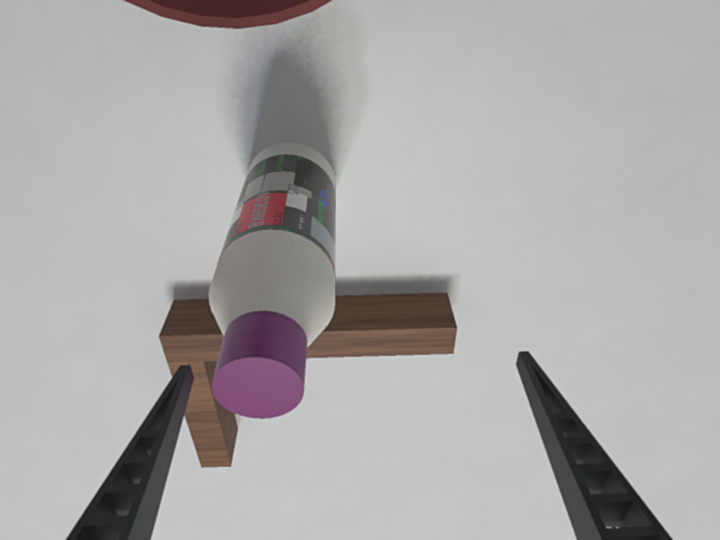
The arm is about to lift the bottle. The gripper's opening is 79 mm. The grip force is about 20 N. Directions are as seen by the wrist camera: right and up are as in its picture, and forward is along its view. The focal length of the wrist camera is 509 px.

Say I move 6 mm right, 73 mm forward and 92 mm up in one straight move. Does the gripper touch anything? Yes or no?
No
